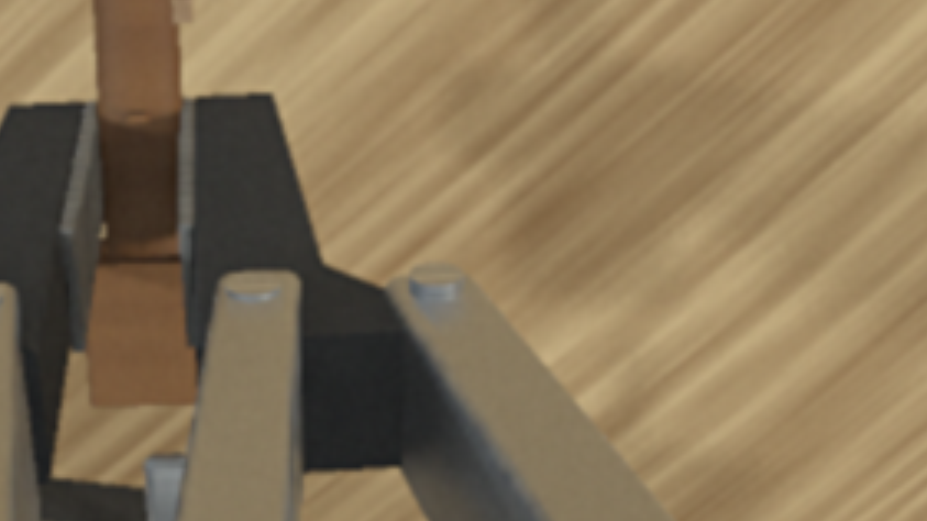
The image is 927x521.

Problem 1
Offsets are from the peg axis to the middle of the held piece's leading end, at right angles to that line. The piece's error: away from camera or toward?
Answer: Away from the camera.
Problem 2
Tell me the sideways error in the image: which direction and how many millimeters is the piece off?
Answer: Left, 1.1 mm
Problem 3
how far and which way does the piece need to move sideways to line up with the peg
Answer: 1.1 mm right
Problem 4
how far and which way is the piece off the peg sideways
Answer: 1.1 mm left
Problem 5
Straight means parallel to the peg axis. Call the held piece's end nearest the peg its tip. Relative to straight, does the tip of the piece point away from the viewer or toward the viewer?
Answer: toward
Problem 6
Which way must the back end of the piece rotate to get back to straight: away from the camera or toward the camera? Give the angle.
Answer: Toward the camera, 10°
